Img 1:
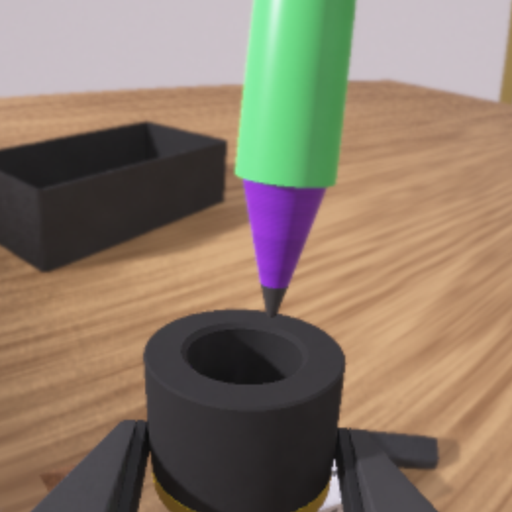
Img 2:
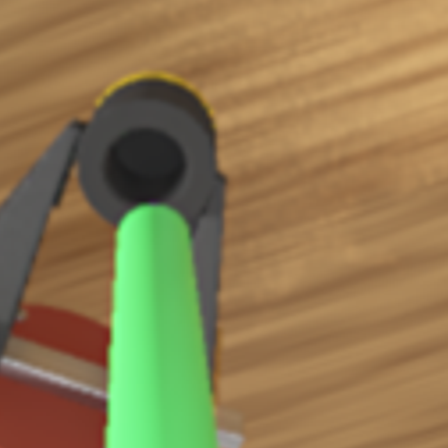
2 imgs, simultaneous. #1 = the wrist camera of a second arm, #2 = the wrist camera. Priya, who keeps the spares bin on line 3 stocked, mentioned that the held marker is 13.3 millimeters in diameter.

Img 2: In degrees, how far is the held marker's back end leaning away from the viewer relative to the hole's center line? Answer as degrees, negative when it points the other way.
-2.2
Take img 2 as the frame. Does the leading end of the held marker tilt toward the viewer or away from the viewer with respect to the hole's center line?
Away
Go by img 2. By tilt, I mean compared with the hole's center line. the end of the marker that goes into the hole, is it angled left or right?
left
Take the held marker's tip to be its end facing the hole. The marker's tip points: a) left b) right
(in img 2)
a
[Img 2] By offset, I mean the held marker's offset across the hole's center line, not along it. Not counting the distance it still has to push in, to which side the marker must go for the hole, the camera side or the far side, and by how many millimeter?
To the camera side, 5.0 mm.
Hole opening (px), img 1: (244, 350)
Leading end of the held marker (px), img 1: (271, 315)
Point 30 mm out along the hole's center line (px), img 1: (253, 155)
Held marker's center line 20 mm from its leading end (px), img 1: (286, 174)
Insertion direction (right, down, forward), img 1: [-0.07, 0.99, 0.13]
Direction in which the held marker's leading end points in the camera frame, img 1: [-0.11, 0.99, 0.07]
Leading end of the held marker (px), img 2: (153, 205)
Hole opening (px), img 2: (146, 168)
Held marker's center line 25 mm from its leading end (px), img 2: (154, 249)
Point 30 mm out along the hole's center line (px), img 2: (137, 219)
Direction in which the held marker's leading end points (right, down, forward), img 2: [-0.15, -0.26, 0.95]
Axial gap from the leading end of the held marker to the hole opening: 0.0083 m
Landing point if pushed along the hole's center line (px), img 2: (154, 192)
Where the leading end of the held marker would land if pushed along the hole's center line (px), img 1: (268, 366)
